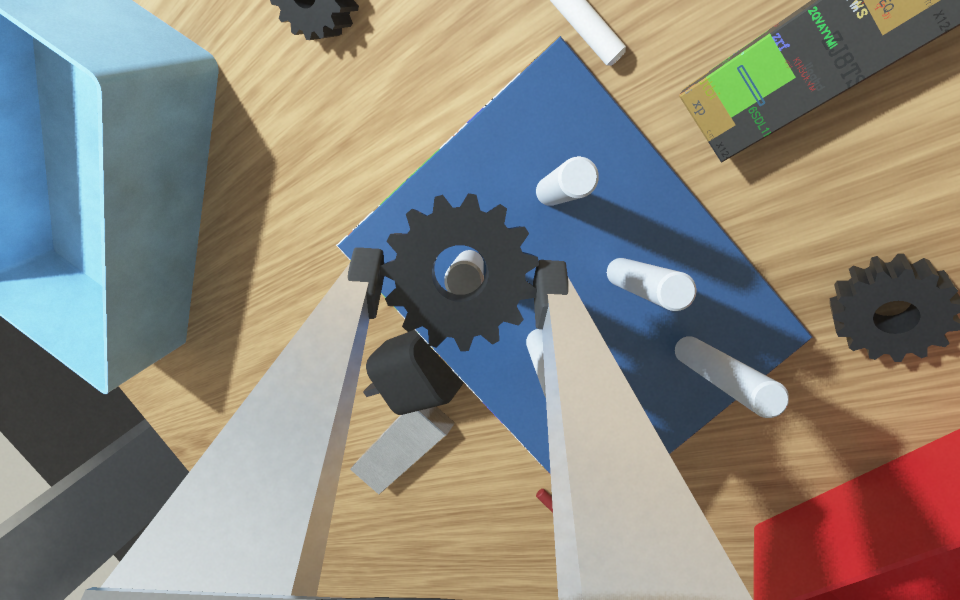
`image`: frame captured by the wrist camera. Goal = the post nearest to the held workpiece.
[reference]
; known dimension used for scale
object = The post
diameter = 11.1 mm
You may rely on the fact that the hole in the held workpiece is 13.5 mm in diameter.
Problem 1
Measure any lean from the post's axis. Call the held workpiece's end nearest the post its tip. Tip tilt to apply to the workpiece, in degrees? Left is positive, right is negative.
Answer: -2.1°

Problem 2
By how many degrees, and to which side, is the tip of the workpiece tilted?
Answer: 2.1° to the left

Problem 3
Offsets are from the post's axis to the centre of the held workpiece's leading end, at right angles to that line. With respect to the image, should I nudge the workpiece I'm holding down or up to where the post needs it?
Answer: down

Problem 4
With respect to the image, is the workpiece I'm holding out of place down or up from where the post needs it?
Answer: up

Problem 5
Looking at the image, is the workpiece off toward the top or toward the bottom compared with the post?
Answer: It's off toward the top of the image.

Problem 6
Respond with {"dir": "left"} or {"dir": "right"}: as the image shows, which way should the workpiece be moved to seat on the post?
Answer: {"dir": "right"}

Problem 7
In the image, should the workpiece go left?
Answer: No

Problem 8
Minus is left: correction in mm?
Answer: 0.6 mm
